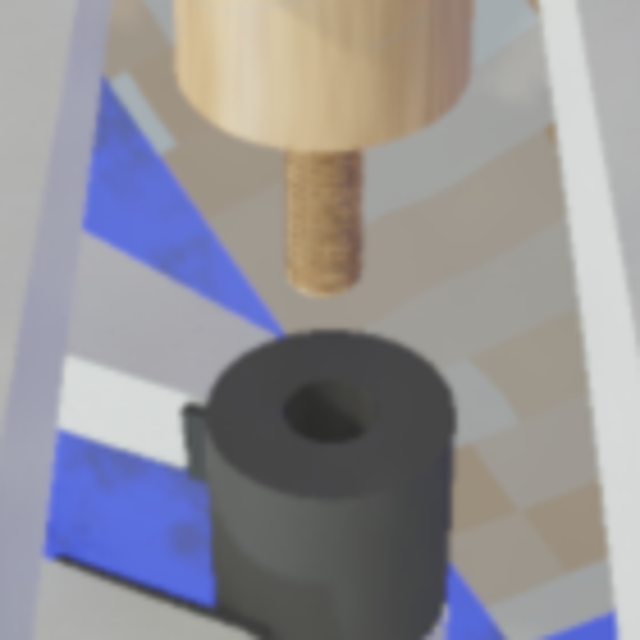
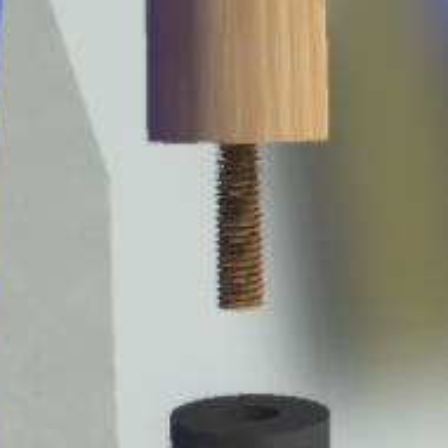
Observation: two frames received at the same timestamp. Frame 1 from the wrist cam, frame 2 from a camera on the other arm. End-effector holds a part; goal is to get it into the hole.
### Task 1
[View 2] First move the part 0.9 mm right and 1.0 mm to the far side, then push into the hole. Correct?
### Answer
Yes. It's already straight, so go ahead.
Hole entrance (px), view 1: (330, 411)
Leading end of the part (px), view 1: (324, 273)
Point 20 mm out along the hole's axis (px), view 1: (330, 220)
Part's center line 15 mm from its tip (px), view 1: (324, 119)
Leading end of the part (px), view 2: (240, 306)
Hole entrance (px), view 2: (250, 413)
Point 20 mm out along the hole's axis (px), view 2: (246, 253)
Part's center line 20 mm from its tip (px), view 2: (237, 141)
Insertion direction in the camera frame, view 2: [0.02, 0.95, 0.33]
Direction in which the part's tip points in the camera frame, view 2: [0.02, 0.95, 0.32]
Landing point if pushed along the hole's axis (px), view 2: (242, 415)
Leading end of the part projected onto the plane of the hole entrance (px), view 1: (324, 400)
